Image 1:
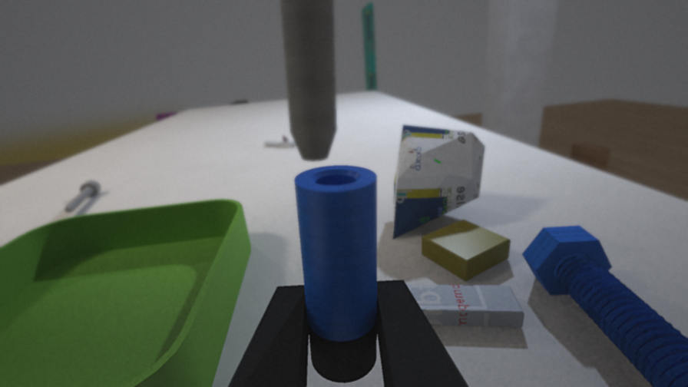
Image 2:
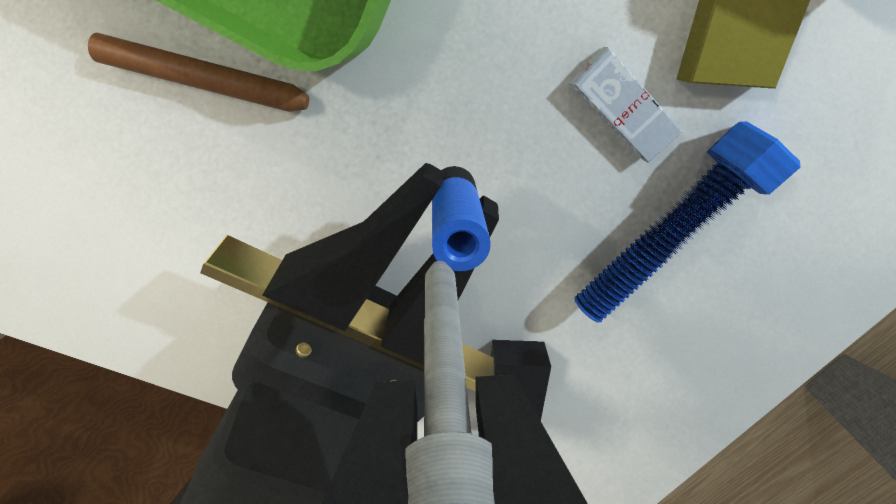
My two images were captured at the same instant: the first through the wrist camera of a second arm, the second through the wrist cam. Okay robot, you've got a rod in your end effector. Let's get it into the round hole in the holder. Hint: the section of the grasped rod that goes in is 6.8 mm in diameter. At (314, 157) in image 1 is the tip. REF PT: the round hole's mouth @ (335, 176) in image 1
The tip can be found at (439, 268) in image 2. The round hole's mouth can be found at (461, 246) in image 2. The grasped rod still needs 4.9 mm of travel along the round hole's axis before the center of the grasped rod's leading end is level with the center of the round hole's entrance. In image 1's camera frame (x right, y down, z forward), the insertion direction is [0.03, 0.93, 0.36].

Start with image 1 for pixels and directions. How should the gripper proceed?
Move the rod 3.1 mm right and 5.3 mm away from the camera. Then guide it straight in.

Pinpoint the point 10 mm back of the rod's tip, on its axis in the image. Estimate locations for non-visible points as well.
(311, 87)

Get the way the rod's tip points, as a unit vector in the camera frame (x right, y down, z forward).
[0.02, 0.93, 0.38]

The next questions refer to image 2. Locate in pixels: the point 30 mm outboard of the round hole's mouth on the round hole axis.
(472, 325)

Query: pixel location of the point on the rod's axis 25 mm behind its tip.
(443, 341)

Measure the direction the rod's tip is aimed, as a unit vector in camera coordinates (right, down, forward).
[-0.04, -0.50, 0.86]

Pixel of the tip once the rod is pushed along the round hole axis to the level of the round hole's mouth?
(439, 257)

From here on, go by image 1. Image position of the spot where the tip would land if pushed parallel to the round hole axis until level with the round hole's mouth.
(317, 188)
